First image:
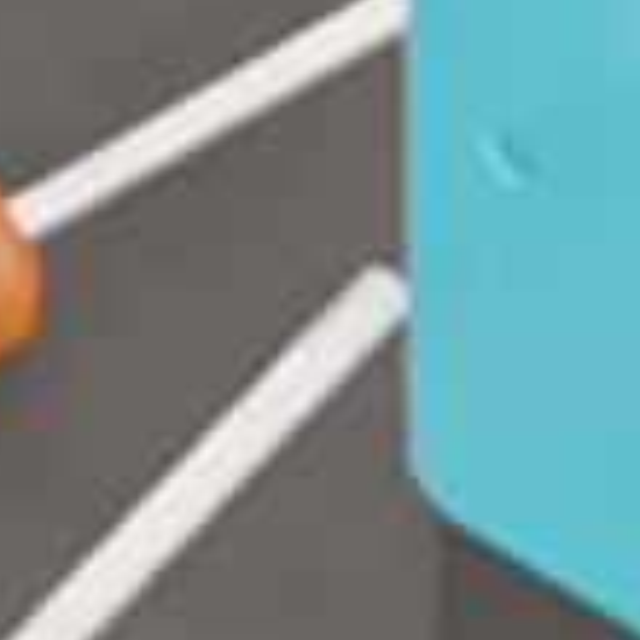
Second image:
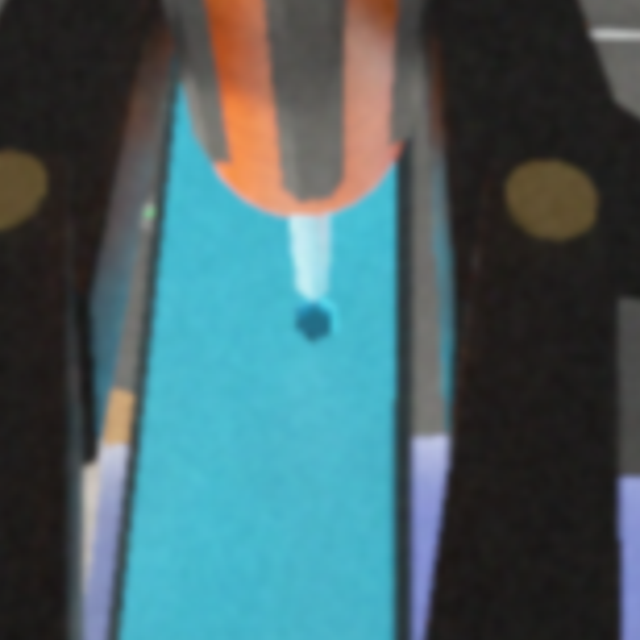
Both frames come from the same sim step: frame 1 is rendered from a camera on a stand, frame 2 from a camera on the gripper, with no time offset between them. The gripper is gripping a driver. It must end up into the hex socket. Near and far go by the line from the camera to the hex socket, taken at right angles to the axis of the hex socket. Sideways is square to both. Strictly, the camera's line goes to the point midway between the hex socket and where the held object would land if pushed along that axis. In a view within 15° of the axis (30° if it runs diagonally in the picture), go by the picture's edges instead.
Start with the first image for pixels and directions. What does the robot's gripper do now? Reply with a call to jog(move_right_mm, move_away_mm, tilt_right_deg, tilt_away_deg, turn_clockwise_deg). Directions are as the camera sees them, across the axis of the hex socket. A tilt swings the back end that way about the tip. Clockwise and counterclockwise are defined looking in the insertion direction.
jog(-0.1, -0.3, 0, 1, 1)
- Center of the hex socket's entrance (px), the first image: (510, 158)
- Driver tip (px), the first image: (390, 287)
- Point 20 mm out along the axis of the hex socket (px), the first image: (344, 333)
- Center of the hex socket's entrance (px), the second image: (315, 318)
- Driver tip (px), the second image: (313, 281)
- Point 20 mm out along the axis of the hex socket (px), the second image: (312, 270)
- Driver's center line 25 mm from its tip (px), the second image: (310, 216)
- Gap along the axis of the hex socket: 14.6 mm
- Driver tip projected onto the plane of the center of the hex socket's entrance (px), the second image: (315, 316)
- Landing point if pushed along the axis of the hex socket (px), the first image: (510, 160)
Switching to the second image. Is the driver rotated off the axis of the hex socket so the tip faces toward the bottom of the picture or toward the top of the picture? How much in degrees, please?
1° up
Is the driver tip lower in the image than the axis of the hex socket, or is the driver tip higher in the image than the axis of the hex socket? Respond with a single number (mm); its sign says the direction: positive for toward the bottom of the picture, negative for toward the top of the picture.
-0.3
